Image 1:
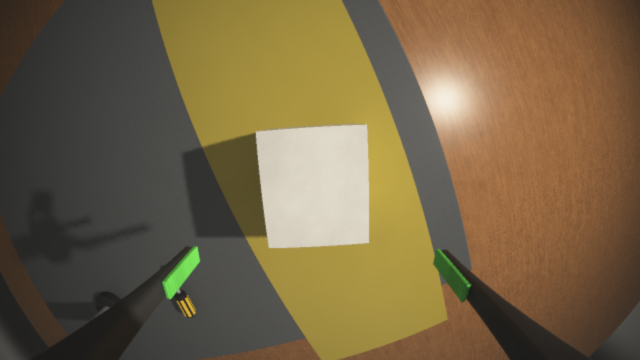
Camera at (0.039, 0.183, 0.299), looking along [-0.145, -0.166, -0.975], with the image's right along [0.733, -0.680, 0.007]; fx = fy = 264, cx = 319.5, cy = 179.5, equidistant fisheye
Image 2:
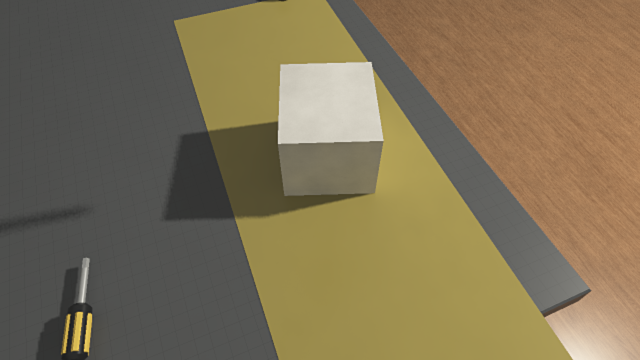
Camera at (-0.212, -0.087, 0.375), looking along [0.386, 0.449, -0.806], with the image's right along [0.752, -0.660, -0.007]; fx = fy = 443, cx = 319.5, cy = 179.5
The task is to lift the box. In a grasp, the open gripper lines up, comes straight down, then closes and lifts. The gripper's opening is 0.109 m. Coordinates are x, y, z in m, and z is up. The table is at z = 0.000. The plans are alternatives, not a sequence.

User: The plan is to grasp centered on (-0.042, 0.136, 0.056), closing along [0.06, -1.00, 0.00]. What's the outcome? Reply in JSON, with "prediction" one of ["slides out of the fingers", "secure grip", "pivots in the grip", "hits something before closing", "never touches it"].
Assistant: {"prediction": "slides out of the fingers"}

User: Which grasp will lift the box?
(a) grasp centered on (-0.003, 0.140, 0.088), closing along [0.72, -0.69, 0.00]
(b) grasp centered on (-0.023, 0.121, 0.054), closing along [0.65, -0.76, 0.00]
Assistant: (b)

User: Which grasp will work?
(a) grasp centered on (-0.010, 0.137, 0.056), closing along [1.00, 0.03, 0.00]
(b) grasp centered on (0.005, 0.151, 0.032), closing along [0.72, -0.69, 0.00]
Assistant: (b)

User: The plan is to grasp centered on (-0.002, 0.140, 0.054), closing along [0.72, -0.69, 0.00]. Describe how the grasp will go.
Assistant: It's held firmly, and lifts cleanly.

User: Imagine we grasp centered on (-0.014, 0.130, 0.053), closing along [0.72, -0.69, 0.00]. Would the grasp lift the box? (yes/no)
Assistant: yes

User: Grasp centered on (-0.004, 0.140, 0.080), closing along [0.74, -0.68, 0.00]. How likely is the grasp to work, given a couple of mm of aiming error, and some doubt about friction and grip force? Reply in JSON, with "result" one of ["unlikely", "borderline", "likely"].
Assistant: {"result": "borderline"}

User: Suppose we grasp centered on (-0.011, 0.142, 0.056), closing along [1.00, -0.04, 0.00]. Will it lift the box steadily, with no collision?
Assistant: No.

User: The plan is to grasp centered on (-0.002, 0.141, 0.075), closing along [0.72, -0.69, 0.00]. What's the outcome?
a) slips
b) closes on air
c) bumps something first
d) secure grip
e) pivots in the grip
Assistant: d
